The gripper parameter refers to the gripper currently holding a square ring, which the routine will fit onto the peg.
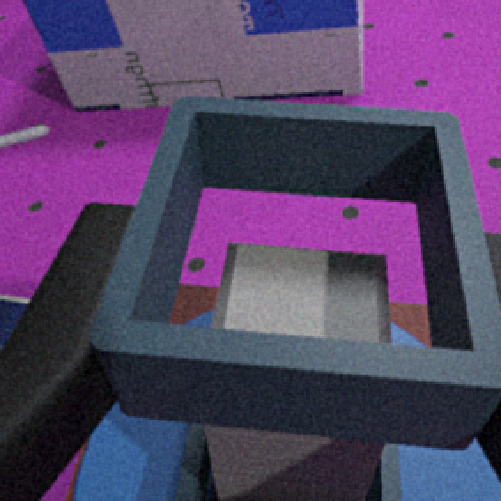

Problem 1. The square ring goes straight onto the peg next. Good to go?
Yes. It's lined up and straight, so guide it straight on.
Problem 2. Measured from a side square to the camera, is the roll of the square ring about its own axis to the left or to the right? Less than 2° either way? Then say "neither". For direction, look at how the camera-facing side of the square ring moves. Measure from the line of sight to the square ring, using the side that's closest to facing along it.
neither
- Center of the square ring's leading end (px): (301, 284)
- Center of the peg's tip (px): (302, 309)
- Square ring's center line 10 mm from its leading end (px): (305, 235)
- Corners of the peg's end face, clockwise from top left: (238, 244), (375, 255), (381, 389), (215, 373)
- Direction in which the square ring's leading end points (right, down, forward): [0.00, 0.72, 0.70]
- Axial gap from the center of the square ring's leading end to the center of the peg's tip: 0.004 m
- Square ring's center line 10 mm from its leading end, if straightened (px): (305, 235)
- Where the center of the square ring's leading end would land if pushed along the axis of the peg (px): (300, 299)
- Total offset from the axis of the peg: 0.002 m
